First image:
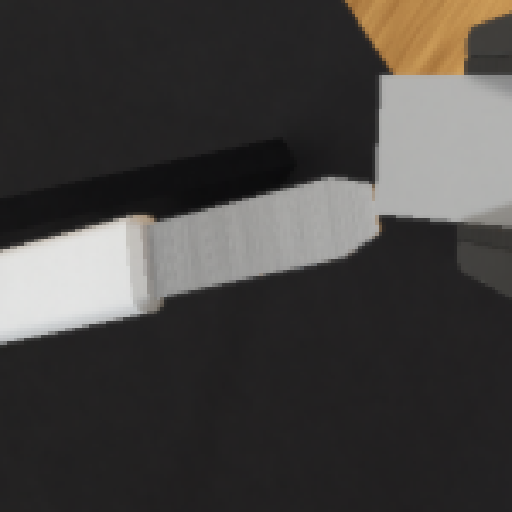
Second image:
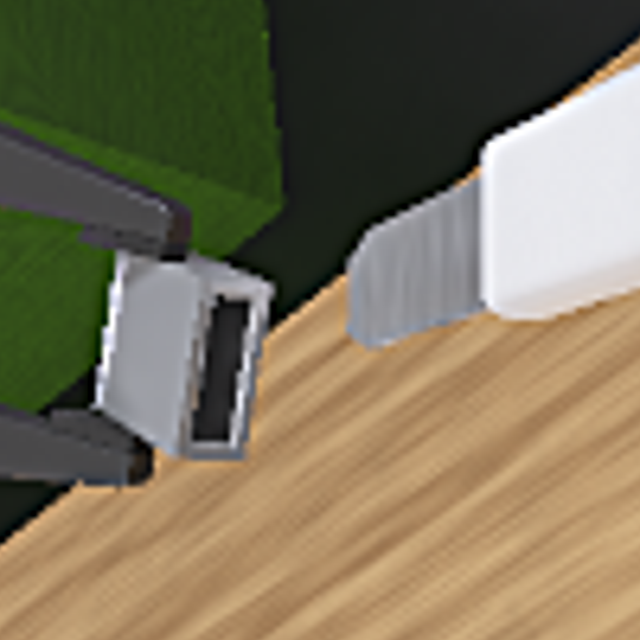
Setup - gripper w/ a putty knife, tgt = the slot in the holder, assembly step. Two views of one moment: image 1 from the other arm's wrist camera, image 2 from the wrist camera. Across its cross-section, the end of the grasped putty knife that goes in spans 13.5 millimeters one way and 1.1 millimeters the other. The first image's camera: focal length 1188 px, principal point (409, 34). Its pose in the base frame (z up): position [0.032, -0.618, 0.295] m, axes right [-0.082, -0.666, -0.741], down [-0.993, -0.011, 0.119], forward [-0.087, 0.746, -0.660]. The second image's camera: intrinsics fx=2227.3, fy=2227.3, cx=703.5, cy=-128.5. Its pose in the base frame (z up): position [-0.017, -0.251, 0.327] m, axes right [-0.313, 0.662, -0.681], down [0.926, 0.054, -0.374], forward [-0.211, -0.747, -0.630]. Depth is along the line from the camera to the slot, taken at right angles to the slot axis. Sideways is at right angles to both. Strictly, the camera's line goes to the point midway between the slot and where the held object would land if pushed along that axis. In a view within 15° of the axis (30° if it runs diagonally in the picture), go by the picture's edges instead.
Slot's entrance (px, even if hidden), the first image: (395, 144)
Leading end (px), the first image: (376, 208)
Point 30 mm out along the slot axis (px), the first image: (252, 136)
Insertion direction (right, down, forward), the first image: [0.80, -0.01, -0.59]
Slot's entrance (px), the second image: (224, 370)
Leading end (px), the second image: (350, 298)
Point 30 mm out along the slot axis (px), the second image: (315, 418)
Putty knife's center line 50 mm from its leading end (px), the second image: (514, 230)
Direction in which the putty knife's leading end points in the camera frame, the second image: [-0.45, 0.29, 0.84]
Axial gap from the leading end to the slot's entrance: 10.7 mm
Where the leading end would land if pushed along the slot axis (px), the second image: (317, 285)
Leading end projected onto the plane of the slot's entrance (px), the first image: (429, 213)

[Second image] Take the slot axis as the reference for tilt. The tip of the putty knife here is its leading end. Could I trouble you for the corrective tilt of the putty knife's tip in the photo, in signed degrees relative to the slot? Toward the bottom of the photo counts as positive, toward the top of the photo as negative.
-13°

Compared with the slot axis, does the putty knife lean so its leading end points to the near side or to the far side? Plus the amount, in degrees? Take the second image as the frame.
Far side, 9°

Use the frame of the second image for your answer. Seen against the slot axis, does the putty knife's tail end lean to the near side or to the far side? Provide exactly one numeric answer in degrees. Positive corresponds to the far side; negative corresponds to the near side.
-9

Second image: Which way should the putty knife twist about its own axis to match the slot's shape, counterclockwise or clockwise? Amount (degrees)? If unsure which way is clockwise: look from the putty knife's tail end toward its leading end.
Clockwise, 2°

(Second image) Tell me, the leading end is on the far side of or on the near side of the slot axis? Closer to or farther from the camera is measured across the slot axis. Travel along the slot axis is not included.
Far side

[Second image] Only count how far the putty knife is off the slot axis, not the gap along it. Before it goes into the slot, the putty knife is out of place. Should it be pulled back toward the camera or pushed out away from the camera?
Pulled back

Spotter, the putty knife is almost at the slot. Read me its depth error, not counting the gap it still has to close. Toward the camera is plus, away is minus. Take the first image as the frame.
-10.4 mm

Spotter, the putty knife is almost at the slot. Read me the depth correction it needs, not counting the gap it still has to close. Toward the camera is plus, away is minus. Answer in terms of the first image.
+10.4 mm
